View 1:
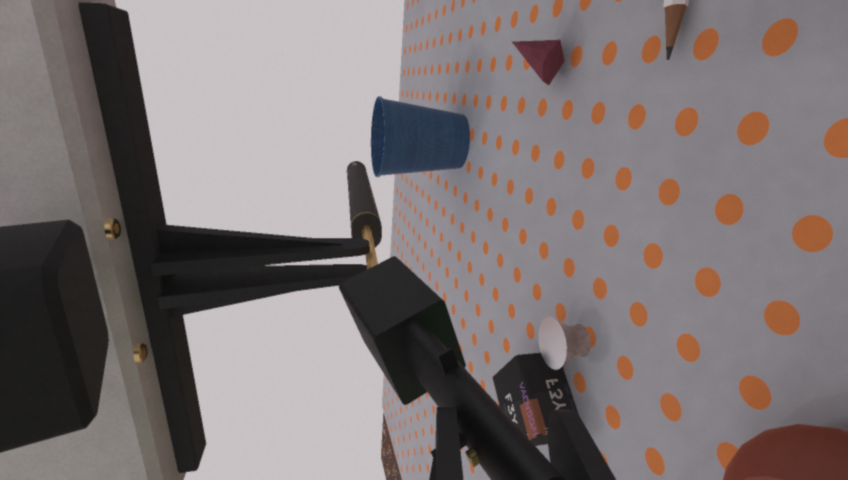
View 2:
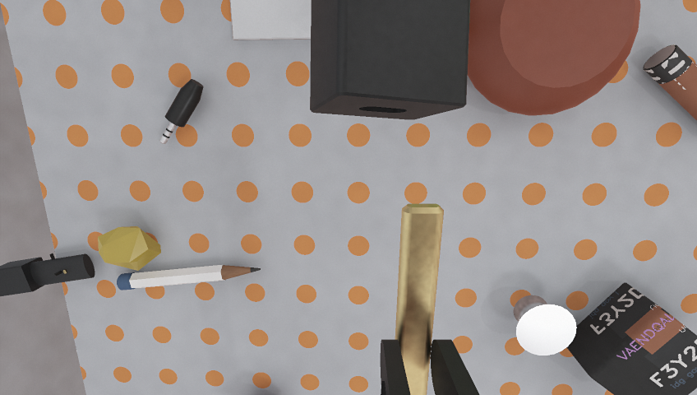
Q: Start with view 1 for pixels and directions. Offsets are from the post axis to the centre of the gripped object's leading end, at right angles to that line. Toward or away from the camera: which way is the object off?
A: Toward the camera

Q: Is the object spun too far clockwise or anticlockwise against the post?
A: anticlockwise

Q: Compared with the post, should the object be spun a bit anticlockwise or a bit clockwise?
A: clockwise

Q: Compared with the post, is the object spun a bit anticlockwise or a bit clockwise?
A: anticlockwise

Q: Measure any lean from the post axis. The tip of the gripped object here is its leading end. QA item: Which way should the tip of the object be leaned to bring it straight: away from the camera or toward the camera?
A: The tip should be leaned 3.4° away from the camera.

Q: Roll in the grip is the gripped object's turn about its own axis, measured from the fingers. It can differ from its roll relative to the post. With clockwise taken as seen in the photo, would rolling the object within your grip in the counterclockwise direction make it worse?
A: Yes

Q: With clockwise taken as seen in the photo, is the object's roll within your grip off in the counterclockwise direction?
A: Yes

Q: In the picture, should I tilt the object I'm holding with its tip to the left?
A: No
